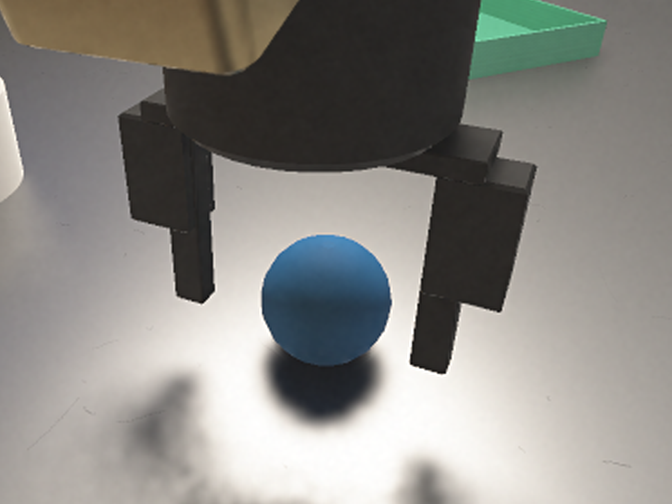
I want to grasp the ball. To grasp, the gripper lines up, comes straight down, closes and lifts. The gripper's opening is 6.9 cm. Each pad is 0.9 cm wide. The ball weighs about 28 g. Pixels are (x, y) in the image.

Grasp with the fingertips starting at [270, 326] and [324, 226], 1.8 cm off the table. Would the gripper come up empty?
Yes
